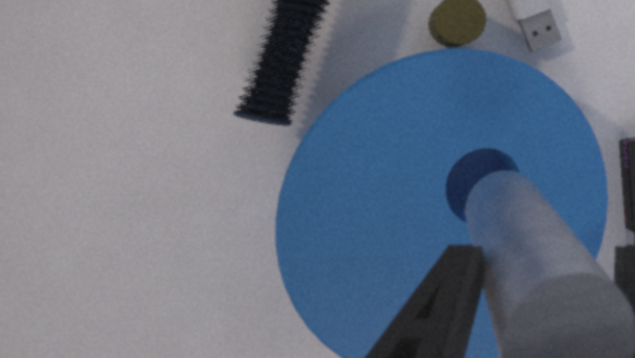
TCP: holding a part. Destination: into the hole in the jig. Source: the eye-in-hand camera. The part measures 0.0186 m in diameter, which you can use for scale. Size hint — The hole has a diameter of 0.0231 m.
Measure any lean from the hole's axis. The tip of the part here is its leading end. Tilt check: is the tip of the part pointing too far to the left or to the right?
right

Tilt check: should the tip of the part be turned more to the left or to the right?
left

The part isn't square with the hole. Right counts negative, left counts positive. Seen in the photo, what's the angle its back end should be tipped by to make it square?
-4.8°

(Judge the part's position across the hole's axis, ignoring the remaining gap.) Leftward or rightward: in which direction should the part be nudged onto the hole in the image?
Rightward

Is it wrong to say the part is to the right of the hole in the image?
Yes

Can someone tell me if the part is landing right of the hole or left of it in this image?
It's landing left of it.

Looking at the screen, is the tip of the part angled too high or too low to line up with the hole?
Too high

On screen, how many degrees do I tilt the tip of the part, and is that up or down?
1.8°, down
